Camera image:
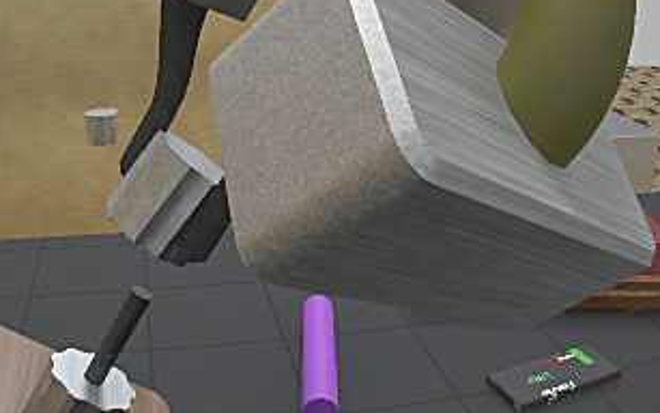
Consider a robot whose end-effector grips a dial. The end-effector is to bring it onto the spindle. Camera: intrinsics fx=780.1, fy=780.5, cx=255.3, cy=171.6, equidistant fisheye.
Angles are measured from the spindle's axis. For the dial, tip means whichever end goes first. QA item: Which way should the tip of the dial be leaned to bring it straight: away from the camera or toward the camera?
The tip should be leaned 3° away from the camera.
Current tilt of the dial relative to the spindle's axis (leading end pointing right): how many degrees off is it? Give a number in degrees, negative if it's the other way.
-8
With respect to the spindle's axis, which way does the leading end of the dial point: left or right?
Left
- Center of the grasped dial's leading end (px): (146, 233)
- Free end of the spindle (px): (142, 292)
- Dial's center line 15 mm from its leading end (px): (186, 180)
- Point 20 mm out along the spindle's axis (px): (184, 219)
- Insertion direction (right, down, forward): [-0.50, 0.84, 0.20]
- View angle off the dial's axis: 74°
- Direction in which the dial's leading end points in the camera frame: [-0.61, 0.78, 0.13]
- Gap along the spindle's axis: 0.013 m
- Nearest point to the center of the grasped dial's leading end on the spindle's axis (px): (169, 244)
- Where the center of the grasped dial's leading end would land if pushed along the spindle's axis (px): (119, 282)
